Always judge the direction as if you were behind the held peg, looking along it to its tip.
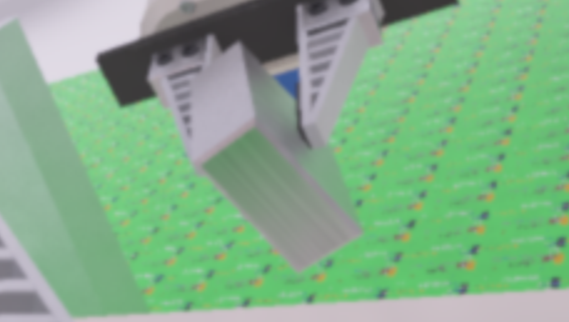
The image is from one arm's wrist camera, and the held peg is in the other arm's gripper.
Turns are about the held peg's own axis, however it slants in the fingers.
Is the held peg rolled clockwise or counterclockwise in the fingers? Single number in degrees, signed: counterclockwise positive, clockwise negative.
-19

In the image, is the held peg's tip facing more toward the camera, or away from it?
Toward

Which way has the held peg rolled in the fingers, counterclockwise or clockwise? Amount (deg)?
Clockwise, 19°
